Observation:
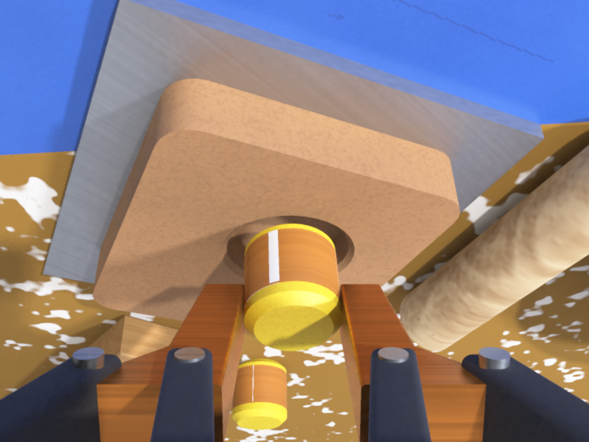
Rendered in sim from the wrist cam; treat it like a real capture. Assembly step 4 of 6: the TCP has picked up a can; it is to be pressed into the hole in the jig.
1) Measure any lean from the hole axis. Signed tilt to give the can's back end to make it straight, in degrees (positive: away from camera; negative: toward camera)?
+9°

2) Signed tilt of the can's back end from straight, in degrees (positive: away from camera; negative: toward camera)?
-9°

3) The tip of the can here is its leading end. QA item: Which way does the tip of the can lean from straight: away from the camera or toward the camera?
The tip leans 9° away from the camera.

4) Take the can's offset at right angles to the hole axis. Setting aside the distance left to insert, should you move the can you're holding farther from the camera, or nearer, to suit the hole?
Farther

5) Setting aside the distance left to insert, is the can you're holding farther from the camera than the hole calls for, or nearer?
Nearer
